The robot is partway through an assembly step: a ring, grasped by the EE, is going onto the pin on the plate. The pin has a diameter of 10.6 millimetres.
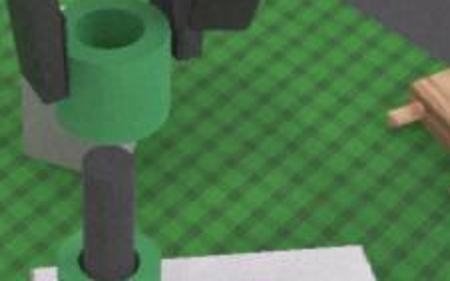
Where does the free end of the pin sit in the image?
(108, 162)
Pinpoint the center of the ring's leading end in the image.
(111, 108)
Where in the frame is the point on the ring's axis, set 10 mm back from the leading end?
(110, 65)
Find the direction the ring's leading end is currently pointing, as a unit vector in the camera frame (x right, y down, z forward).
[0.07, 0.84, 0.54]
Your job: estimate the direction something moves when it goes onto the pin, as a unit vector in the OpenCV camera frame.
[0.04, 0.85, 0.52]
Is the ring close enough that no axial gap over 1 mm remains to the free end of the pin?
no
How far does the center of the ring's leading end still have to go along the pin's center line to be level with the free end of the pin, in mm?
14 mm
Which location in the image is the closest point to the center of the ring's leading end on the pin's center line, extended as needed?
(108, 104)
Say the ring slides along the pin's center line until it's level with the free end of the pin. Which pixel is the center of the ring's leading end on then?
(111, 166)
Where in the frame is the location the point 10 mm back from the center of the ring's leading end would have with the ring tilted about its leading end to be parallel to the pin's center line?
(111, 64)
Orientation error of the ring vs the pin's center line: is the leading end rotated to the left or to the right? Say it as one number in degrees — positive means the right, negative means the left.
1
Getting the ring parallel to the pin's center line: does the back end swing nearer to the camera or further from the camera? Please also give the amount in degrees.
1 degree further
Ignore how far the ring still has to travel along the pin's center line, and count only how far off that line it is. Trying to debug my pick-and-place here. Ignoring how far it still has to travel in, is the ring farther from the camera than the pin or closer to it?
Closer
